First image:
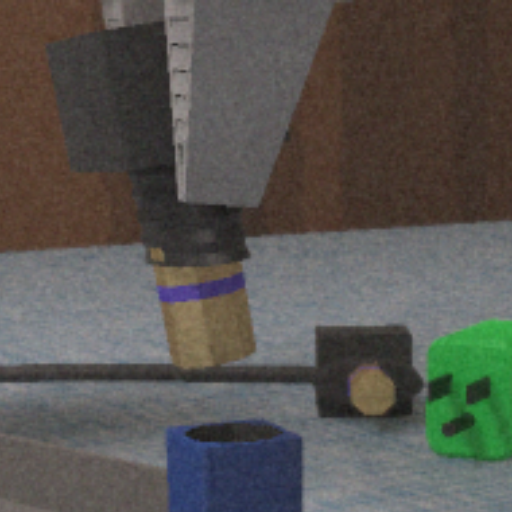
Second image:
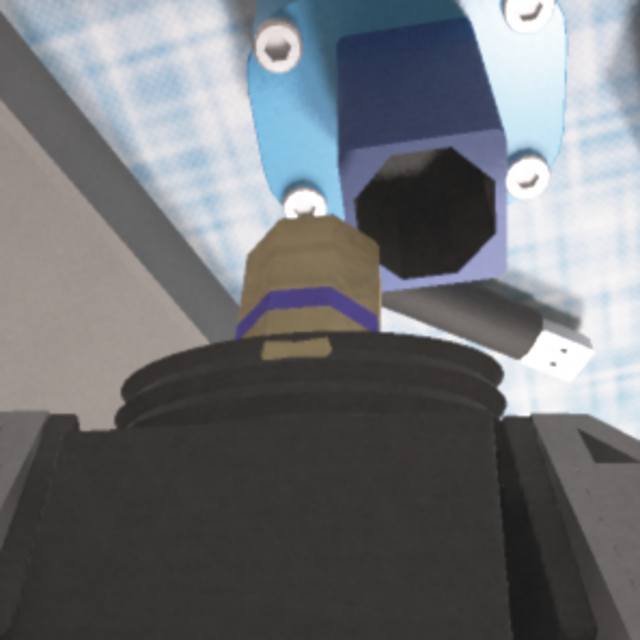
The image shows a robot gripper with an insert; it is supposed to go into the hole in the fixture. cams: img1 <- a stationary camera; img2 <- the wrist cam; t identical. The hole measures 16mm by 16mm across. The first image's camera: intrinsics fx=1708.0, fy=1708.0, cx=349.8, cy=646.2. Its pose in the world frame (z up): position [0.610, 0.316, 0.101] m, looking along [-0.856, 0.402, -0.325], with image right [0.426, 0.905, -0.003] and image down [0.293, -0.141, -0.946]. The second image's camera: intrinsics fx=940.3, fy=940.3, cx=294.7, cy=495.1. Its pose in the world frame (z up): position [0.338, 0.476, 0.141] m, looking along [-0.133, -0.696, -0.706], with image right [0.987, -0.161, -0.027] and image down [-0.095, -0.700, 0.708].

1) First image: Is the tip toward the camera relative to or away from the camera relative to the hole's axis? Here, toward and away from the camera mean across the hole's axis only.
away

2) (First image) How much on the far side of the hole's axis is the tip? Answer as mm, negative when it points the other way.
12.3

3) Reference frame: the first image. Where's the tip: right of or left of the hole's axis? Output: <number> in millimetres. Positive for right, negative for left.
-2.8

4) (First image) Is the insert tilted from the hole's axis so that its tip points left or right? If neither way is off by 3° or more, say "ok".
right

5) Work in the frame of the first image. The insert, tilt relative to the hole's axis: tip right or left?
right
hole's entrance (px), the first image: x=233, y=432
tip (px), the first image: x=214, y=359
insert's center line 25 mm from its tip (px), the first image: x=188, y=214
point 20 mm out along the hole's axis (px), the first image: x=230, y=314
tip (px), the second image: x=315, y=266
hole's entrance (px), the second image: x=425, y=217
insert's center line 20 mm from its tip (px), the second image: x=305, y=404
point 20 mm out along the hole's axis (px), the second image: x=439, y=316
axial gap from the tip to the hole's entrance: 10.5 mm
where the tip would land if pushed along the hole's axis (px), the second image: x=316, y=217
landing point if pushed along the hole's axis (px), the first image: x=216, y=418
